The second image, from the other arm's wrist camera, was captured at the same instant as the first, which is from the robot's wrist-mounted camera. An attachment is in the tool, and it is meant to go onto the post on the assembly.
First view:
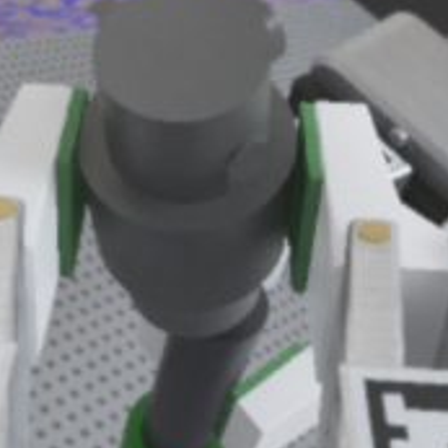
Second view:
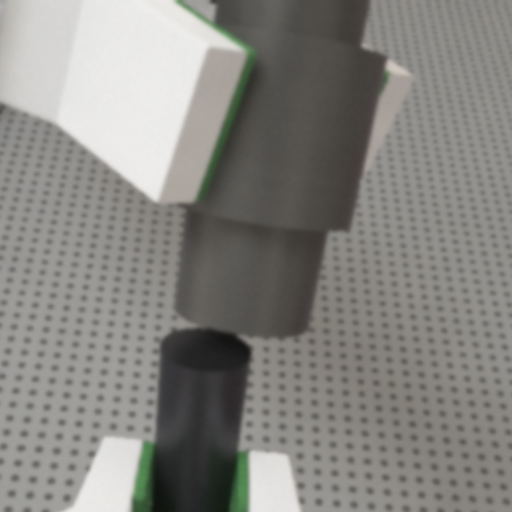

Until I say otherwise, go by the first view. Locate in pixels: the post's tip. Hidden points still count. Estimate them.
(224,301)

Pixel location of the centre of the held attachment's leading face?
(194,273)

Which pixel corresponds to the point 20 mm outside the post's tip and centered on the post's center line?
(245,245)

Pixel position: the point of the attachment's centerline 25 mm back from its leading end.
(190,208)

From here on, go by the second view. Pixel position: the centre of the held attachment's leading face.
(241,317)

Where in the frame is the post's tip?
(205,348)

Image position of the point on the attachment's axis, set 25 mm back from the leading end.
(263,183)

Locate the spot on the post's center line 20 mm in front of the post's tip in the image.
(215,250)

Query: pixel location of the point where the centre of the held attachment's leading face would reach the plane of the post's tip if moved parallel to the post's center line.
(238,342)

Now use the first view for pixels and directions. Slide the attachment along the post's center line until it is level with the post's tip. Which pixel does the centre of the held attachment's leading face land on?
(189,287)

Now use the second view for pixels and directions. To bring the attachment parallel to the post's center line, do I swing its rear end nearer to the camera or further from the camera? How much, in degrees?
12 degrees nearer

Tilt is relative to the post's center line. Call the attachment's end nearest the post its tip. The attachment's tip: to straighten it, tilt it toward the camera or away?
Away, by 12°.

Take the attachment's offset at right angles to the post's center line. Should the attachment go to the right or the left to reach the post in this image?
The left

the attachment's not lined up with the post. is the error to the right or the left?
to the right

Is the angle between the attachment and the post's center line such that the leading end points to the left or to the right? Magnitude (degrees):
2 degrees left

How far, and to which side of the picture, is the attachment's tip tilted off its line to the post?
2° to the left

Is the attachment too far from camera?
Yes
